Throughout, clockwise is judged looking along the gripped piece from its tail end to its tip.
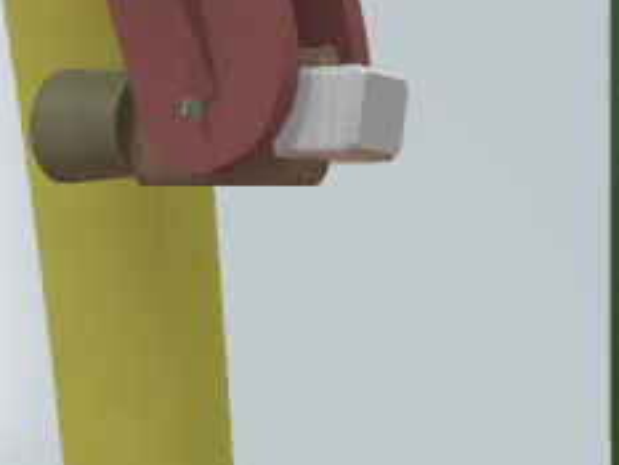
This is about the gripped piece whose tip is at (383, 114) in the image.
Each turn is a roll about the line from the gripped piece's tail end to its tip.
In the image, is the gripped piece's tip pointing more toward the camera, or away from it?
toward
